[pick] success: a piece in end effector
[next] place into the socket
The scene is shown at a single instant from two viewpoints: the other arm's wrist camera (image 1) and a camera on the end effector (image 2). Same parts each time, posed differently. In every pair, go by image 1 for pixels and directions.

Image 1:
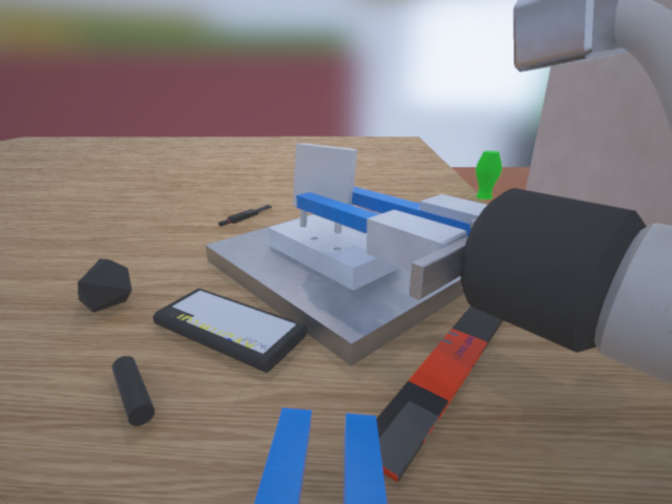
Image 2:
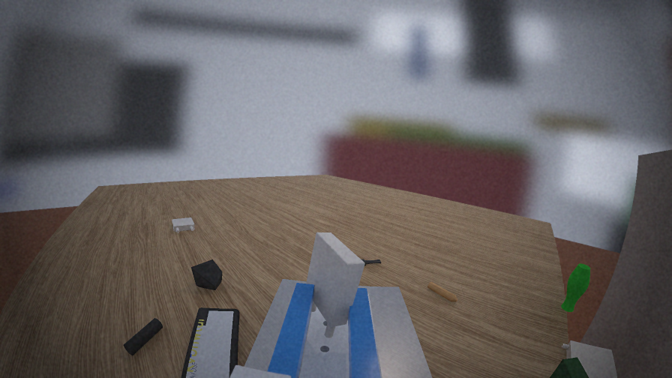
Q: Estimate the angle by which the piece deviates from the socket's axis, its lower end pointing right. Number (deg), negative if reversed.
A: -6
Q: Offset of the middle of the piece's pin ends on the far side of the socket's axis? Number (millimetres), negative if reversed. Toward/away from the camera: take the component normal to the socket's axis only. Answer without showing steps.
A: -3
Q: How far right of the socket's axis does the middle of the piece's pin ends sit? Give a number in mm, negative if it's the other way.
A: -4
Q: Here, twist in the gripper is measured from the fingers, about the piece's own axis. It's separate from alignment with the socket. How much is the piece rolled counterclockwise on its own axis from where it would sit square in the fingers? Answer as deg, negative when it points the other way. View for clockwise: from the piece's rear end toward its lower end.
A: 29
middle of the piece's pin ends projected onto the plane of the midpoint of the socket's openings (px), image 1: [320, 245]
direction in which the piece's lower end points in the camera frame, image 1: [-0.09, 0.94, 0.33]

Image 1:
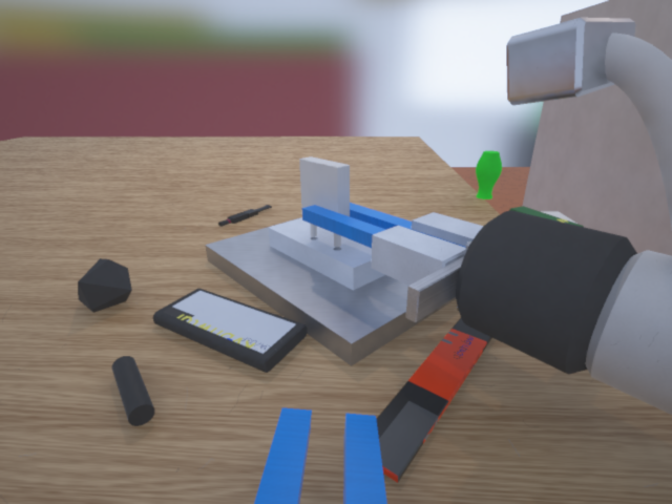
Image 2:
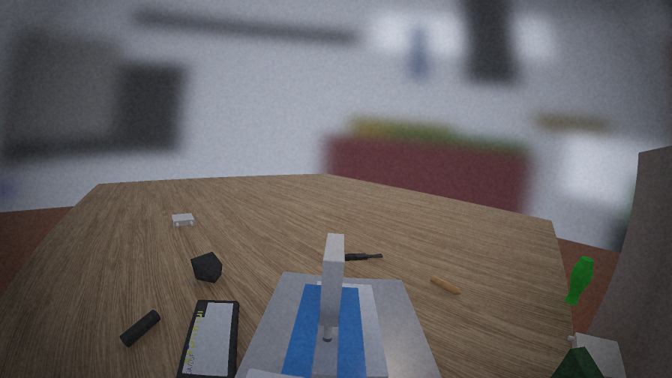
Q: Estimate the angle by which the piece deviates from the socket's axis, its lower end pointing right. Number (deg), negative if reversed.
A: 0
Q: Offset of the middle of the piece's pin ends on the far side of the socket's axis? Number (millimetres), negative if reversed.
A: 0
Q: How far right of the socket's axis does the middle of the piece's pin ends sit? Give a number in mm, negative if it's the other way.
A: 0
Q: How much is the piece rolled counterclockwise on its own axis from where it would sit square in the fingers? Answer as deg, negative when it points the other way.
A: 0
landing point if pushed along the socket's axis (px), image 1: [325, 243]
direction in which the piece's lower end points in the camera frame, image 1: [0.01, 0.91, 0.41]
